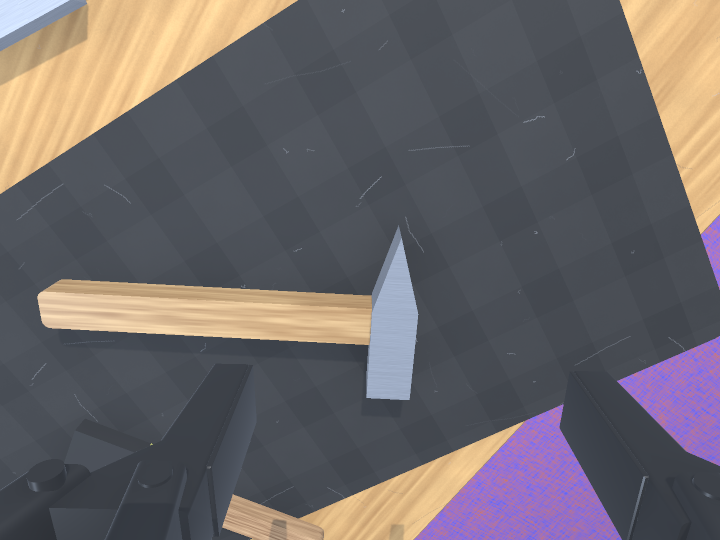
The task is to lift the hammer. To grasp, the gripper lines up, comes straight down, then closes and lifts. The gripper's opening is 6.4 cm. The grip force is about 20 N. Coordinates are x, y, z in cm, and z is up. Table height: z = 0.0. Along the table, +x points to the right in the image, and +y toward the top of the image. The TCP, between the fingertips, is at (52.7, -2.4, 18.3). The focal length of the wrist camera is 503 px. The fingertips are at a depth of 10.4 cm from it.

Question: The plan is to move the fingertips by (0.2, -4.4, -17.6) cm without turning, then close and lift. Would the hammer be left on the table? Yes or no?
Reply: No

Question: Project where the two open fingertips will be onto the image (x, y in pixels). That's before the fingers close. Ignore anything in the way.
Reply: (328, 280) and (442, 282)

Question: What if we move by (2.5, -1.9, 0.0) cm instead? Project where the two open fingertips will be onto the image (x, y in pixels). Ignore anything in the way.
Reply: (373, 469) and (665, 475)

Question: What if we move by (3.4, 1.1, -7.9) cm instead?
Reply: (397, 236) and (582, 240)
